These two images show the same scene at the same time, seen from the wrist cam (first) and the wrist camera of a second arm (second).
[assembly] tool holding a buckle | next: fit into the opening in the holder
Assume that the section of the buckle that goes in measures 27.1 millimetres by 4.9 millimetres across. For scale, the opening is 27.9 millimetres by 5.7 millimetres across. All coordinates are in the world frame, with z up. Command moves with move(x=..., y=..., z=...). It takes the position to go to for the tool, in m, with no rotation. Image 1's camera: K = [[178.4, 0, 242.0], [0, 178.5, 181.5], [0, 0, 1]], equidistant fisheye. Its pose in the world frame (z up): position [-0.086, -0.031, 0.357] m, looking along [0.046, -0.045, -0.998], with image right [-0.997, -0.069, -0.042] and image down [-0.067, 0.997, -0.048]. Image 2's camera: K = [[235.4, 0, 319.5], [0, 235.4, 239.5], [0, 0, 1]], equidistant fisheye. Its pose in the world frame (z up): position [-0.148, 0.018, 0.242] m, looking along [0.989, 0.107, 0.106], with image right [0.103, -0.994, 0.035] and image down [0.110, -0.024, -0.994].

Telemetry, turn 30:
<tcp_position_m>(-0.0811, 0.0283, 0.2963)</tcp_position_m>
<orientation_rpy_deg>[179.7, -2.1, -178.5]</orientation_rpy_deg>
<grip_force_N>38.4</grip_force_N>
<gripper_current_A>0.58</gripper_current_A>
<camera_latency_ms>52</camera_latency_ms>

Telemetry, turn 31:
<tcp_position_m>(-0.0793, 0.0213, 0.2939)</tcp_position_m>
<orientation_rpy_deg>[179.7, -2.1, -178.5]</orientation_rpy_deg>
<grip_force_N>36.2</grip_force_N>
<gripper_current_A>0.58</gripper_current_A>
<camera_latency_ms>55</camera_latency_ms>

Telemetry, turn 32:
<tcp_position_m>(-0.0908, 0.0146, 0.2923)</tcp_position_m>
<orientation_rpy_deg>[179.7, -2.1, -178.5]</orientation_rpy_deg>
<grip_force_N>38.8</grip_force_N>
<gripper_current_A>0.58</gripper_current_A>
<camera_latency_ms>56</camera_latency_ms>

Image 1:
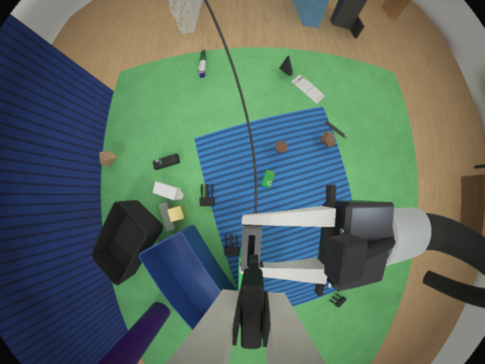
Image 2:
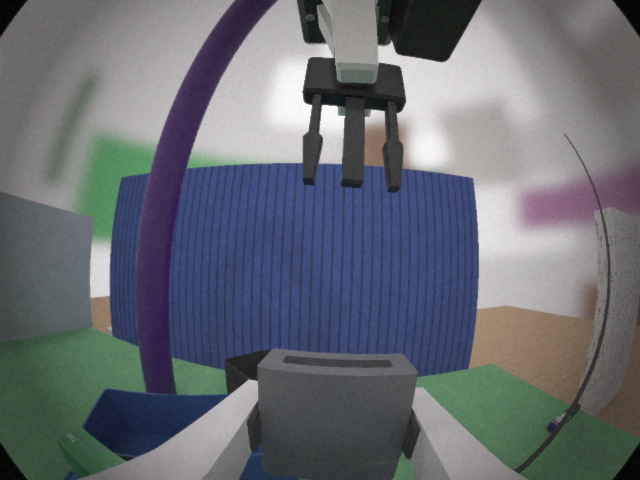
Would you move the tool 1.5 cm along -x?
move(x=-0.1058, y=0.0146, z=0.2923)
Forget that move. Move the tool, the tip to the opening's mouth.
move(x=-0.0894, y=0.0165, z=0.2473)
